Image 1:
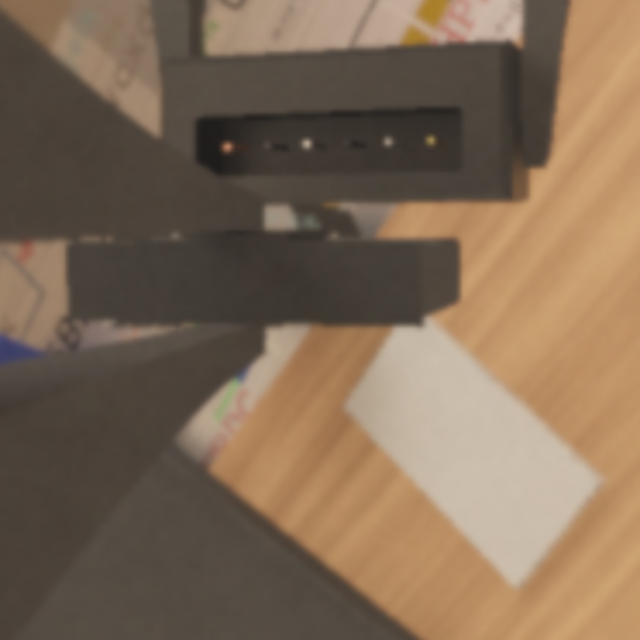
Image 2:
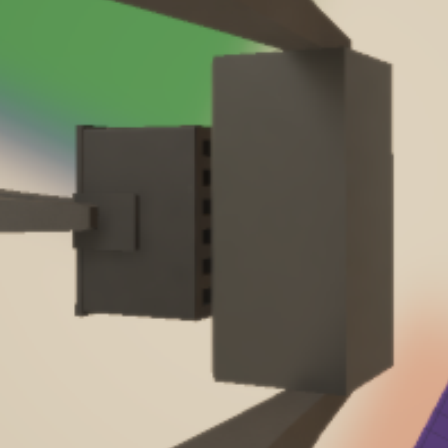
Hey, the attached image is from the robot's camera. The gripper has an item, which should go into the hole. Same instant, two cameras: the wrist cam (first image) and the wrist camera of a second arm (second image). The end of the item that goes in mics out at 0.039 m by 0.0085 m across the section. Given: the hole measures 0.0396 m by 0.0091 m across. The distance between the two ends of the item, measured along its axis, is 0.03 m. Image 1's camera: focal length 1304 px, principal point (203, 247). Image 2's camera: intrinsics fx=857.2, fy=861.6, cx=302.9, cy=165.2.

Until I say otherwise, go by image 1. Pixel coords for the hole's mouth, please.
(323, 142)
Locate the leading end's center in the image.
(309, 270)
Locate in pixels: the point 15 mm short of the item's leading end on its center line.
(275, 276)
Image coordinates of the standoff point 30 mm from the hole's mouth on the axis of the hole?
(260, 131)
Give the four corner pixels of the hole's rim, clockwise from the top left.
(194, 116), (462, 105), (463, 171), (195, 177)
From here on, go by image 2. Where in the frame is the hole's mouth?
(246, 213)
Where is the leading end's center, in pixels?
(207, 222)
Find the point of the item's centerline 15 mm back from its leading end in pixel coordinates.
(145, 220)
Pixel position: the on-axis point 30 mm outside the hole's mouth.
(107, 210)
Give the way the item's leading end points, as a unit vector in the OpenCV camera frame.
[0.91, -0.01, -0.41]
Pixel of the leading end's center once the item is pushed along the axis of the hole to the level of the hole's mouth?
(289, 224)
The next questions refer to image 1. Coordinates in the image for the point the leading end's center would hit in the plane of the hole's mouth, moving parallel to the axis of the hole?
(344, 264)
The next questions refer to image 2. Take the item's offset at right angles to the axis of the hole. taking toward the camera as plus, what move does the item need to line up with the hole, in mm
+17.6 mm
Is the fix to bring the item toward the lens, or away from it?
Toward the lens, 17.6 mm.
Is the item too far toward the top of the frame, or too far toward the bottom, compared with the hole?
Too far toward the bottom
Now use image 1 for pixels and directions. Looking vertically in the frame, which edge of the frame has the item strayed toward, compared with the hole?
The bottom edge
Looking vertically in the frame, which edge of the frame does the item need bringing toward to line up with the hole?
The top edge
